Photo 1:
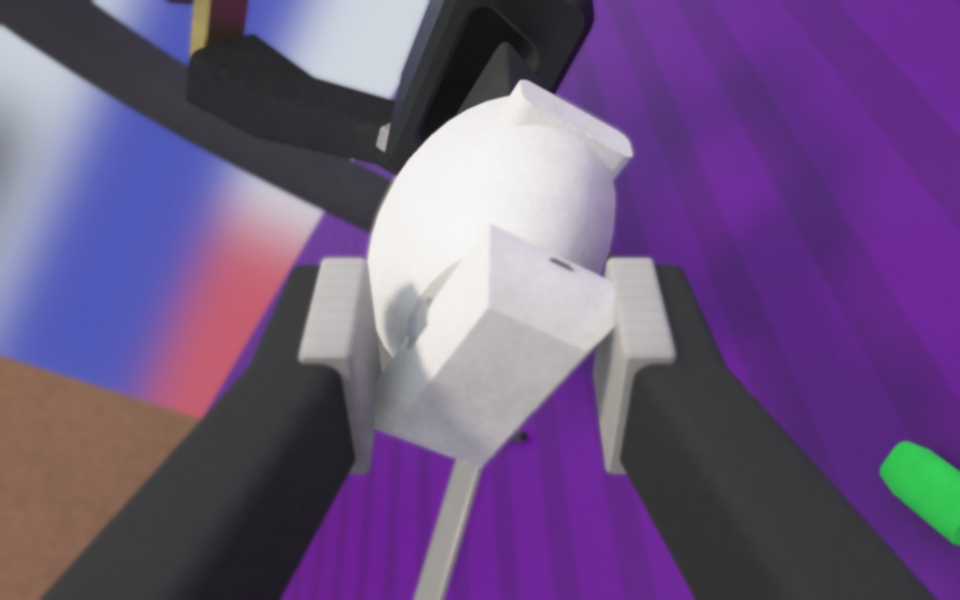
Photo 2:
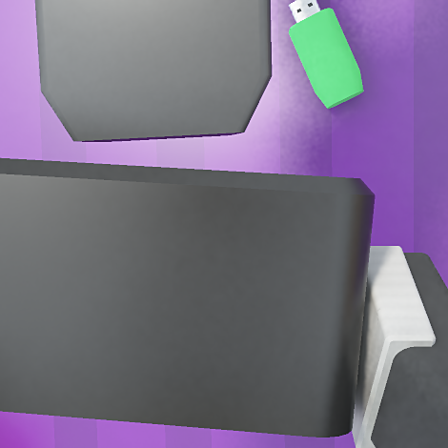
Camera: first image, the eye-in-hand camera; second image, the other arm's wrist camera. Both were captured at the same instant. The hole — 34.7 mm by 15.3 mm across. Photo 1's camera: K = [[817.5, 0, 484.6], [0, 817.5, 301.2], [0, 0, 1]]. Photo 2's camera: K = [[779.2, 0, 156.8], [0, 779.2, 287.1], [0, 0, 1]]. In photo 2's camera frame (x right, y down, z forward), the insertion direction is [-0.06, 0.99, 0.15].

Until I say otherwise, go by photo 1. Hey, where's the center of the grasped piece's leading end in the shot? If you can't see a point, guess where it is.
(487, 105)

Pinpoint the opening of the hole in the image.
(477, 92)

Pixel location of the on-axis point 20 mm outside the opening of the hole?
(473, 150)

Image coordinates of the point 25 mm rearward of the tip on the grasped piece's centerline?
(487, 170)

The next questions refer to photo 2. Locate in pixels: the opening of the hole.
(163, 167)

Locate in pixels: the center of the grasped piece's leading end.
(162, 137)

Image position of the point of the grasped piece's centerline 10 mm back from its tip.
(159, 64)

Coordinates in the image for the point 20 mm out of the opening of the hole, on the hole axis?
(172, 16)

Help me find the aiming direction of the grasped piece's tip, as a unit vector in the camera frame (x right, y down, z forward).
[0.04, 0.99, 0.15]

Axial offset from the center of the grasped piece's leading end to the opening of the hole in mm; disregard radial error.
4.1 mm

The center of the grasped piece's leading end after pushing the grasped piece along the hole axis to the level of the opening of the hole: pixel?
(160, 167)

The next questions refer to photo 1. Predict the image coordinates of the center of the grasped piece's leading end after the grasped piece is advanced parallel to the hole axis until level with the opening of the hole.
(488, 94)

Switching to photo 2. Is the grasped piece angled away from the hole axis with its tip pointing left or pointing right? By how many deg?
5.8° right

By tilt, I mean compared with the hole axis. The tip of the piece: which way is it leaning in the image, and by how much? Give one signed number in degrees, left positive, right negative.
-5.8°

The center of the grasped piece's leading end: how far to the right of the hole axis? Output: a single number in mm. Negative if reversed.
-0.4

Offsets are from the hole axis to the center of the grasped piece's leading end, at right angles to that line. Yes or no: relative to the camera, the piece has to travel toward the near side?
Yes

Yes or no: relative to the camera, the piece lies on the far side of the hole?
Yes

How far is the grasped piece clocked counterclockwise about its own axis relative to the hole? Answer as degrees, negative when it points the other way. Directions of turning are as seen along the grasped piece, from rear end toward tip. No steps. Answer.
-7.3
